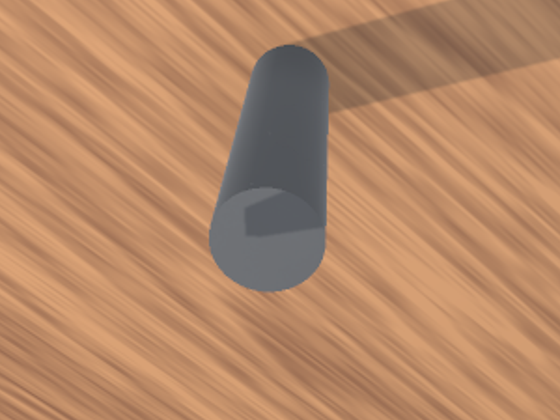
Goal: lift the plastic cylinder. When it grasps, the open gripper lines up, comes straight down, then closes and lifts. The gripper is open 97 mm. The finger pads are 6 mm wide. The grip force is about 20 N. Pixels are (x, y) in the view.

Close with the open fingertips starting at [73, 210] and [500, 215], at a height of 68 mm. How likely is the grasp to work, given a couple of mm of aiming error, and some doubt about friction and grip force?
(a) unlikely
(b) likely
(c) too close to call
b
